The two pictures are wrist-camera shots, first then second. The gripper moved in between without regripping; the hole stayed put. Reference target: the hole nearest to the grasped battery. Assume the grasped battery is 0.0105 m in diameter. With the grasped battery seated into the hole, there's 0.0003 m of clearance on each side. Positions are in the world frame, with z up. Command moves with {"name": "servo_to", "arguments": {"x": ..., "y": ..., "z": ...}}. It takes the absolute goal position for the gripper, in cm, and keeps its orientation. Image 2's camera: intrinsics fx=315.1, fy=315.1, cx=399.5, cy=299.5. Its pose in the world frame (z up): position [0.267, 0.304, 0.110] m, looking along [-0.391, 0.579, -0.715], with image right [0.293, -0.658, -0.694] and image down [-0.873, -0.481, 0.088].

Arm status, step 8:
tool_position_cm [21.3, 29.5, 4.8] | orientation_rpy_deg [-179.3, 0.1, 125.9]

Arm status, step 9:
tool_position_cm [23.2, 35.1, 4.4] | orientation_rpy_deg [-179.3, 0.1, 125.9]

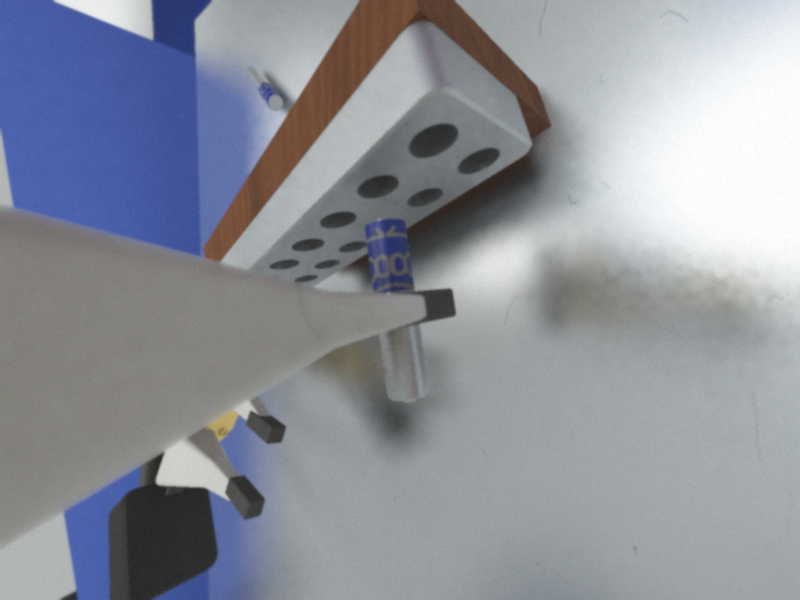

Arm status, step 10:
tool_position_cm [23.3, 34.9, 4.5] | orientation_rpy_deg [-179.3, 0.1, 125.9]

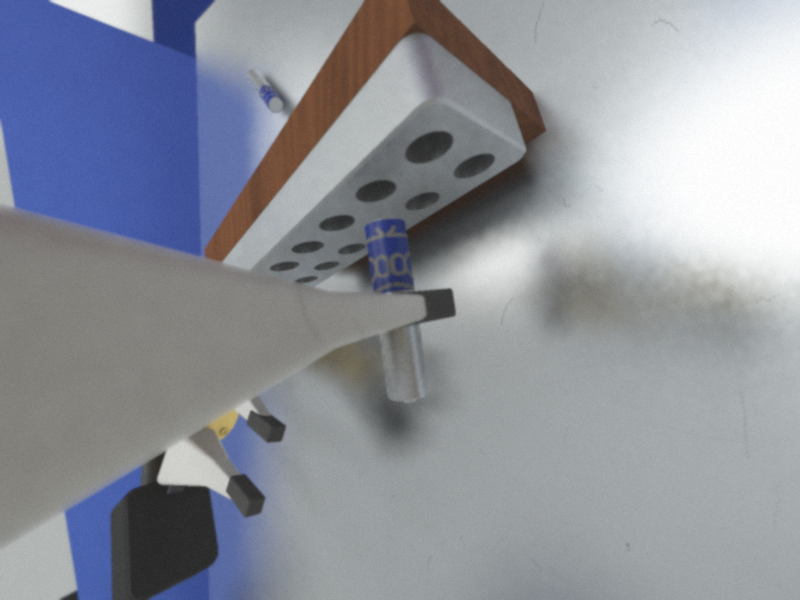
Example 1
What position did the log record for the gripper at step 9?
[23.2, 35.1, 4.4]

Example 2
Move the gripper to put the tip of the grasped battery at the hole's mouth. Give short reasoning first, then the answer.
Now at [23.3, 34.9, 4.5]
Move by [0.6, 0.7, 0.0]
x: 23.3 + 0.6 = 23.9
y: 34.9 + 0.7 = 35.6
z: 4.5 + 0.0 = 4.5
Answer: {"name": "servo_to", "arguments": {"x": 23.9, "y": 35.6, "z": 4.5}}
